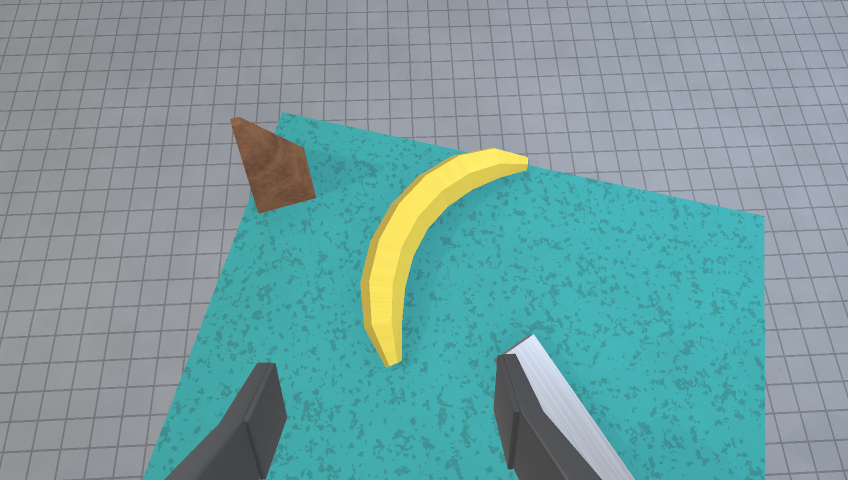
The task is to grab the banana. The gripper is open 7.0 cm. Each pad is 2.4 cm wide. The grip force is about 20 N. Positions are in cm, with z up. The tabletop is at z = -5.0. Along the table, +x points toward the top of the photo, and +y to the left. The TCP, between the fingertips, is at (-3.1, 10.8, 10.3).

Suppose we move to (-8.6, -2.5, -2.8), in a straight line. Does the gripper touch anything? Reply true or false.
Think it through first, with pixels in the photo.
Path of the gripper's tip: (389, 386) to (619, 464)
Height above the table: 15.3 cm to 2.2 cm
Nothing is in the way.
Answer: false
